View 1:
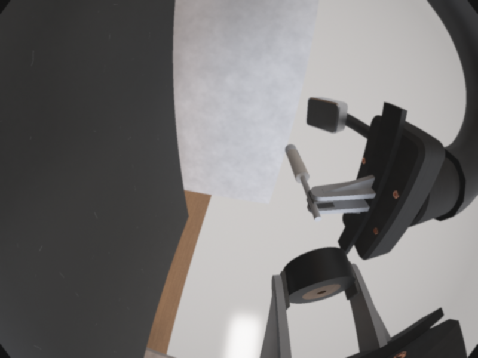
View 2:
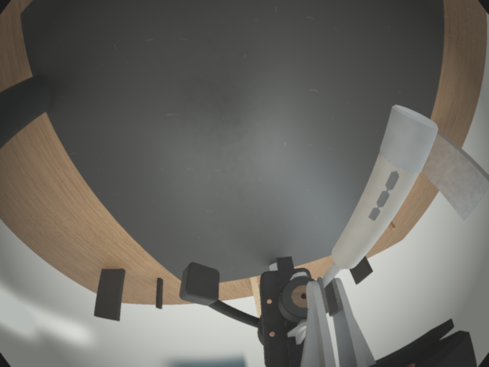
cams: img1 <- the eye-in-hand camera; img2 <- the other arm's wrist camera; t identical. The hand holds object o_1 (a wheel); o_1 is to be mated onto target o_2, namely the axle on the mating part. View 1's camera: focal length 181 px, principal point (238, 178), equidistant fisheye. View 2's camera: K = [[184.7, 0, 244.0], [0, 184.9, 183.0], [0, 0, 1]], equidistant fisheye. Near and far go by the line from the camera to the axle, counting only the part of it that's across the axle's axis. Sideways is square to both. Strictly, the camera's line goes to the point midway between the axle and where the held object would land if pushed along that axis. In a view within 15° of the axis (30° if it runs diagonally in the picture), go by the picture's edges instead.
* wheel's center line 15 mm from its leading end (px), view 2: (299, 302)
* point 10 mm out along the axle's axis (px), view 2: (308, 299)
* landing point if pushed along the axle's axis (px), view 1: (304, 223)
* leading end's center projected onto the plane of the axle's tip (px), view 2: (316, 281)
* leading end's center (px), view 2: (304, 296)
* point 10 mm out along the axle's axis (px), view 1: (322, 232)
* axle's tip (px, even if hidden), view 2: (312, 294)
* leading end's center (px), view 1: (314, 264)

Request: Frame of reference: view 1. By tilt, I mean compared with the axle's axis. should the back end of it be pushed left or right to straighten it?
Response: left

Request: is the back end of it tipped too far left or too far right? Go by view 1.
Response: right
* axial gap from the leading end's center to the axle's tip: 27.7 mm

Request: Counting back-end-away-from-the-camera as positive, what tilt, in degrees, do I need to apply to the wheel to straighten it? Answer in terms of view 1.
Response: -2 degrees
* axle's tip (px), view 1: (318, 219)

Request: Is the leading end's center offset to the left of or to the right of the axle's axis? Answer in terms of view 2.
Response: right

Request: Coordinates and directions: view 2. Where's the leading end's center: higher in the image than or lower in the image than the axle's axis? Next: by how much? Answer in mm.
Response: higher, 7.5 mm

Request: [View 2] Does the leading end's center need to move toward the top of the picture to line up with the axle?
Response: no
